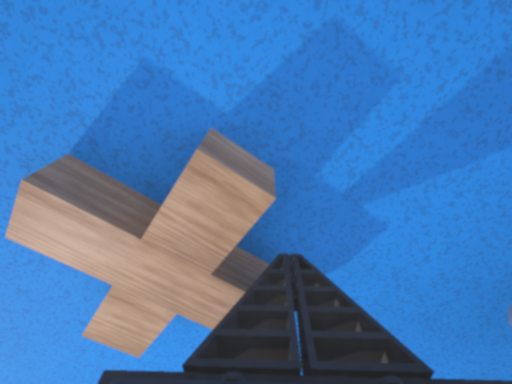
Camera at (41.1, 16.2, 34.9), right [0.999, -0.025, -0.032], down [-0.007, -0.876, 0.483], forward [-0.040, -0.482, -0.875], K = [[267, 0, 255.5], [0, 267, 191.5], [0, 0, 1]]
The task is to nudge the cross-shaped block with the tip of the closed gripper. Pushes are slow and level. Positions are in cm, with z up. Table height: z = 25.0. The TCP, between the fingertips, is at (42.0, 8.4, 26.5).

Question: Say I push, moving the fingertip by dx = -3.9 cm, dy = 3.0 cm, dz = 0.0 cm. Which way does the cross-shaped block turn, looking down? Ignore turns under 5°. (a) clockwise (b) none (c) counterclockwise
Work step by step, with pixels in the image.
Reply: The push goes from (289, 259) to (185, 197).
In the image, it goes mostly left.
The center of mass is at (169, 259). Projected to the push's height, it's at (167, 264).
The push's line passes above the center of mass.
Pushing left, above the center of mass, turns it counterclockwise.
Answer: c

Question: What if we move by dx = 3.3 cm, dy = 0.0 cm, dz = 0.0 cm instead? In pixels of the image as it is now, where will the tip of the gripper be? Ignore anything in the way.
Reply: (369, 259)

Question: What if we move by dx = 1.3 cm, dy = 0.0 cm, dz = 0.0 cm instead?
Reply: (322, 259)

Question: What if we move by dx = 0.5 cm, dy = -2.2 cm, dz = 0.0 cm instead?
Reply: (297, 295)
